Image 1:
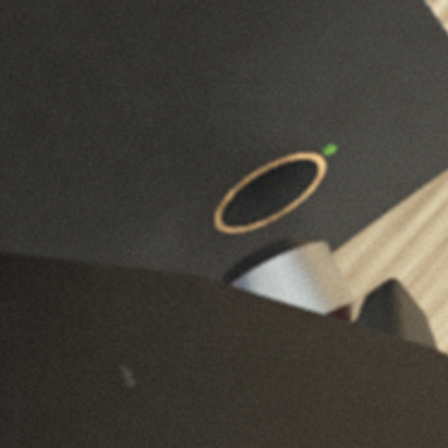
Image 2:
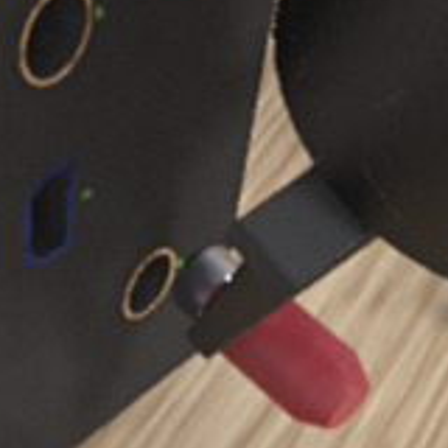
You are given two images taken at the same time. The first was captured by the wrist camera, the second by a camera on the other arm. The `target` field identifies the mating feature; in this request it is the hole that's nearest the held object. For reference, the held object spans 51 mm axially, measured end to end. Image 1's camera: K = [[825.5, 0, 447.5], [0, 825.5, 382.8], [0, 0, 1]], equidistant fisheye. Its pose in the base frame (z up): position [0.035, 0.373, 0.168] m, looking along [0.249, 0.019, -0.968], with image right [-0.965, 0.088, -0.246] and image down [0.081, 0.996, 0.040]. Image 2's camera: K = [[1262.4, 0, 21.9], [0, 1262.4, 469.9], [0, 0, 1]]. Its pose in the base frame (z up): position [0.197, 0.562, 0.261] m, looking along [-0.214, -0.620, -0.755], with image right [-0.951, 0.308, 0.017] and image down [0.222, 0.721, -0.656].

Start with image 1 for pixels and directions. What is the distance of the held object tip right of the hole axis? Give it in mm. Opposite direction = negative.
-5.6
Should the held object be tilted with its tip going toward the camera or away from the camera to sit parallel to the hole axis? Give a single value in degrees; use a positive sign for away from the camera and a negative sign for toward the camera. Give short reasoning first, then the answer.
If it were straight, the held object would be seen about 70° from end-on
It's seen about 79° from end-on
Its rear end leans 79 - 70 = 9° away from the camera, so its tip points toward the camera
Answer: +9
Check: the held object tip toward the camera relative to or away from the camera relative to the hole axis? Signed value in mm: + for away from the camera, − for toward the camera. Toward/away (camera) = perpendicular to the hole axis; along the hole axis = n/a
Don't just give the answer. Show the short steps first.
Image 1: tip at [262, 257], hole at [270, 194]
Image 2: tip at [191, 269], hole at [149, 284]
Let g be the gap along the axis, d the offset away from image 1's camera, and s the offset to the right in image 1
s ≈ -5.6 mm
In image 1 it looks 6.7 mm out along the axis: 0.92 g + 0.4 d + 0.01 s = 6.7
In image 2 it looks -7.8 mm across the axis (down is positive): 0.88 d - 0.47 s = -7.8
Solving: g = 12.5 mm, d = -11.9 mm
Answer: -11.9
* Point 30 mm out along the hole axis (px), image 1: [371, 358]
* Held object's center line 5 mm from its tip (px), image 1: [279, 289]
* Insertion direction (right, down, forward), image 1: [-0.53, -0.84, 0.10]
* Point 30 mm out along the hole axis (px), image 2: [246, 342]
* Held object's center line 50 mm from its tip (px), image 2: [347, 406]
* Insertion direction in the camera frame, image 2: [-0.72, -0.53, 0.45]
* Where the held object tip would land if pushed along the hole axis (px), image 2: [150, 245]
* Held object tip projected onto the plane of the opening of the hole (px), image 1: [220, 185]
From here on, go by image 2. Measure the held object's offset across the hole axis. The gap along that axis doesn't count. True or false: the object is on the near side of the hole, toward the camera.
True
